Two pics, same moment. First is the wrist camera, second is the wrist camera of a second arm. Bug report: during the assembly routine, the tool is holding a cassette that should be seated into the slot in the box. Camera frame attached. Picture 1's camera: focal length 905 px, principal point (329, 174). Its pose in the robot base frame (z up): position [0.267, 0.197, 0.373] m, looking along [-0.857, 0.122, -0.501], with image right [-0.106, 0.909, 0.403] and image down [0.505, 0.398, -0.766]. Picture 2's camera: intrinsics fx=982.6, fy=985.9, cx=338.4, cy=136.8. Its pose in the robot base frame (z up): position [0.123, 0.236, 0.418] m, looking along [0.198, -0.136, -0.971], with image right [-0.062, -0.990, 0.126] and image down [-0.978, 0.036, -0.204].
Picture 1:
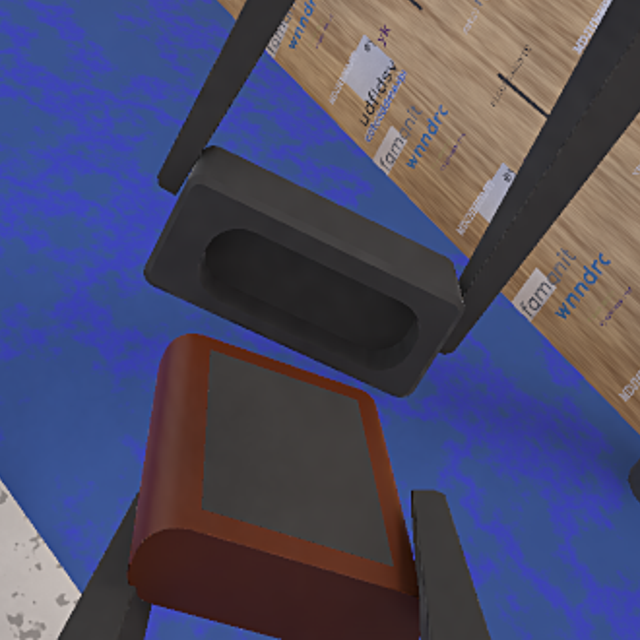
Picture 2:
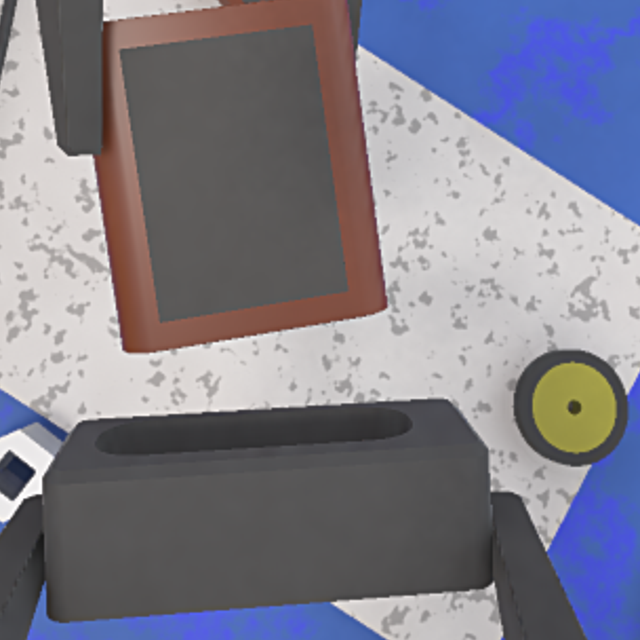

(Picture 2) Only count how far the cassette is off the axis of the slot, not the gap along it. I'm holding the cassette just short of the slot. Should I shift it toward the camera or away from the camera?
I should shift it toward the camera.
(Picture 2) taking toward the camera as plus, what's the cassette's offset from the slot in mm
-16.3 mm
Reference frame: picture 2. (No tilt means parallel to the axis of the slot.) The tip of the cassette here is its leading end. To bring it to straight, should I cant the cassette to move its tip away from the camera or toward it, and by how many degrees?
Tip toward the camera, 3°
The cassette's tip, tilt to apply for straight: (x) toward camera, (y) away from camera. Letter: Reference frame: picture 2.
x
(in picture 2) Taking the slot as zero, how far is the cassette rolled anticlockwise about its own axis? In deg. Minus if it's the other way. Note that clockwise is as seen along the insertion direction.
2
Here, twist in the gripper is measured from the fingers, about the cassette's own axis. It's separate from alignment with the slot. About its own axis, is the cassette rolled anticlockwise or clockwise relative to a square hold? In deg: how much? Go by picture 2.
25° clockwise
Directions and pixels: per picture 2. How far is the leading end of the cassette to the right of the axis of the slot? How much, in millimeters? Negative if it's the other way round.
0.8
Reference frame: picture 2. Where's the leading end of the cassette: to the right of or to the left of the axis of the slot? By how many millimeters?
0.8 mm right
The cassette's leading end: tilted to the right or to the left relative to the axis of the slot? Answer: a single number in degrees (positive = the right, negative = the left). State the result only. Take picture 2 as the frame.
6
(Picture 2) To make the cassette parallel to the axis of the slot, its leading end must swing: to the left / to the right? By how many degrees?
6° left
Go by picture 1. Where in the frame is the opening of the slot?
(310, 301)
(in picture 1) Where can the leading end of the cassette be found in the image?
(269, 391)
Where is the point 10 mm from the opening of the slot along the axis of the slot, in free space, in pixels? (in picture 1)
(308, 323)
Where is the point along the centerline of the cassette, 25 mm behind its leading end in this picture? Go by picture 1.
(274, 465)
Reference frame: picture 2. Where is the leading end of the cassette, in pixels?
(257, 324)
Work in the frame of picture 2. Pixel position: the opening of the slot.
(256, 429)
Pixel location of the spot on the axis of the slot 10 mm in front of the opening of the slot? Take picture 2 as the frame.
(254, 369)
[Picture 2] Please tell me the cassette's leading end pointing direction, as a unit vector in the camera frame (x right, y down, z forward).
[0.13, 0.99, 0.07]
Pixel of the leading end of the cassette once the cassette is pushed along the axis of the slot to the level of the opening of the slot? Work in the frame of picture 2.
(259, 402)
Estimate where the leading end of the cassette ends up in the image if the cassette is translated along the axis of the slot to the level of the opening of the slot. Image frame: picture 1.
(274, 356)
